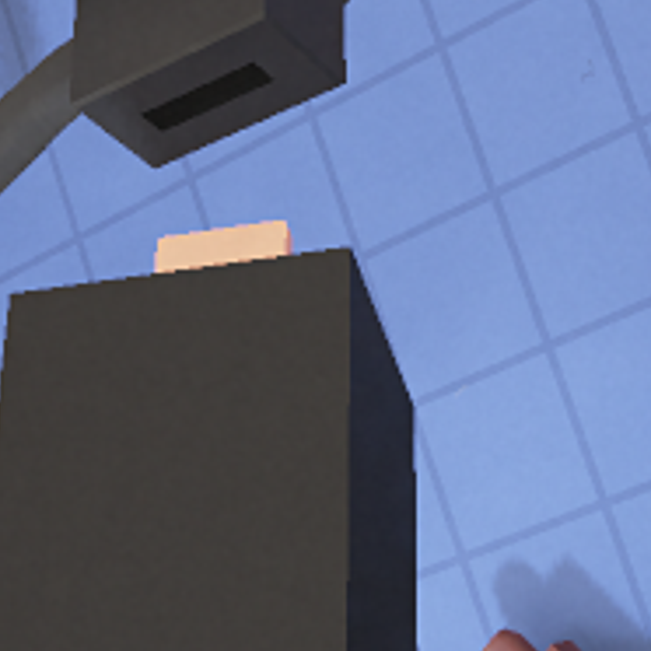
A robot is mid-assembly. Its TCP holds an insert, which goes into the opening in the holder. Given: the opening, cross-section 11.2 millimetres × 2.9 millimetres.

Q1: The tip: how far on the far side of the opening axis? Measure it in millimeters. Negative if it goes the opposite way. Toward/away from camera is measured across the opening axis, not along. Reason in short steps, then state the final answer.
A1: Tip at x=224, y=235, opening at x=206, y=97
Gap along the axis ≈ 13.7 mm
Pushed straight in, it lands at x=226, y=91
Its miss has a component of 6.8 px towards the camera
Scale that way ≈ 7.96 px/mm
Offset = 6.8 / 7.96 = 0.9 mm
Answer: -0.9
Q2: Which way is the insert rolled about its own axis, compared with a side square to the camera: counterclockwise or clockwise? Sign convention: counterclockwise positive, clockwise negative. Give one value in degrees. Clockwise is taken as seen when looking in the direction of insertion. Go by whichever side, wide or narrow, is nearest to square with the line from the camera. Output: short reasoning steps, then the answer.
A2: Across its tip, its midline runs from x=164, y=243 to x=286, y=226
Square to the camera, that would run from x=161, y=232 to x=288, y=238
So it's rolled about 18° counterclockwise
Answer: +18
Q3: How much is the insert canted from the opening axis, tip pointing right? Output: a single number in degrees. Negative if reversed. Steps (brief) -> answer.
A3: Tip at x=224, y=235
30 mm back along its center line: x=207, y=589
If it were straight, that would be at x=220, y=597
The difference has a component of 13.8 px left
At about 14.73 px/mm, that's 13.8 / 14.73 = 0.9 mm
Its back end leans asin(0.9 / 30) = 2° that way, so its tip points right
Answer: +2
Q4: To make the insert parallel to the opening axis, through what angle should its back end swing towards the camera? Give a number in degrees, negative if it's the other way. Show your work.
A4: Tip at x=224, y=235
30 mm back along its center line: x=207, y=589
If it were straight, that would be at x=220, y=597
The difference has a component of 7.5 px towards the camera
At about 6.33 px/mm, that's 7.5 / 6.33 = 1.2 mm
Its back end leans asin(1.2 / 30) = 2° that way, so its tip points away from the camera
Answer: -2
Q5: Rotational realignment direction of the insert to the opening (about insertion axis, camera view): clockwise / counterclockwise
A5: counterclockwise
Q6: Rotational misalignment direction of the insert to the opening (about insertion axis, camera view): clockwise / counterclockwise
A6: clockwise
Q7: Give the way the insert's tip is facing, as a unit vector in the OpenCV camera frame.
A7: [0.04, -0.83, 0.55]
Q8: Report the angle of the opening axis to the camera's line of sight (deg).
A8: 52°
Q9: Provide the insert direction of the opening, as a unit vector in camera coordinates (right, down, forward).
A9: [0.01, -0.86, 0.52]
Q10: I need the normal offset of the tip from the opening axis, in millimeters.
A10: 1.8 mm
